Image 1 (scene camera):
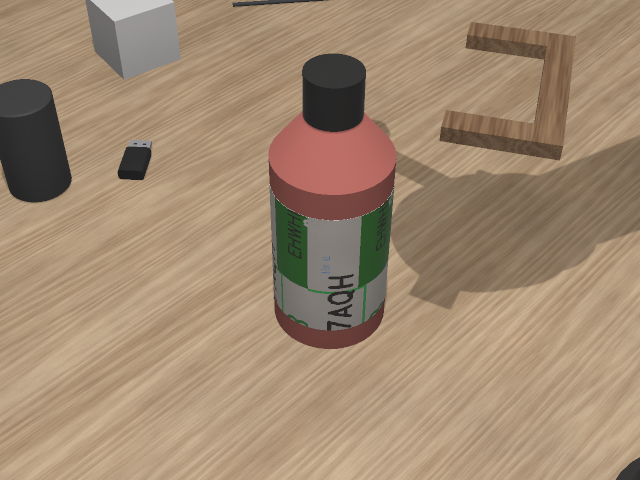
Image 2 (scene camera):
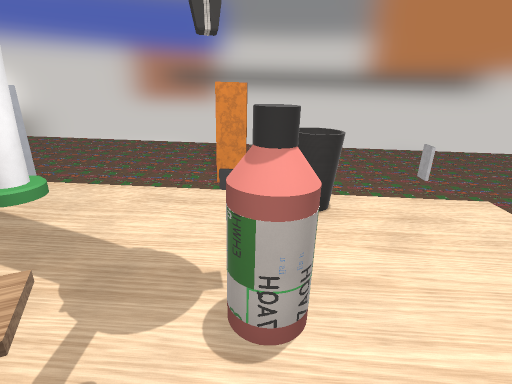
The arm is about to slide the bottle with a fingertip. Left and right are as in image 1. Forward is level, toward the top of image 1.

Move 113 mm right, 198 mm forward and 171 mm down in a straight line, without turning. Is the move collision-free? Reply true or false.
true
